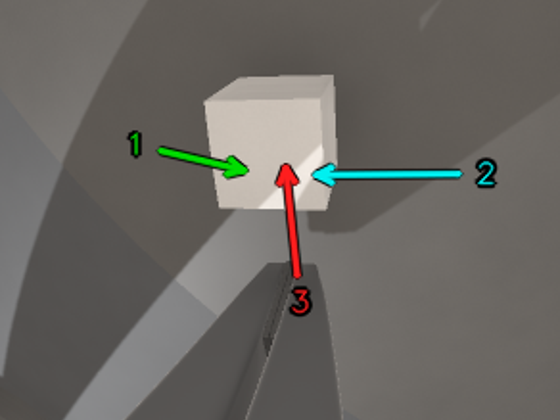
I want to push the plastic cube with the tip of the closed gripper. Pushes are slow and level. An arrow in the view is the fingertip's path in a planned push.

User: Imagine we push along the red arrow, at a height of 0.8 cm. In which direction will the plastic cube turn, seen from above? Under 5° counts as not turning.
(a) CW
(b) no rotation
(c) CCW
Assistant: b
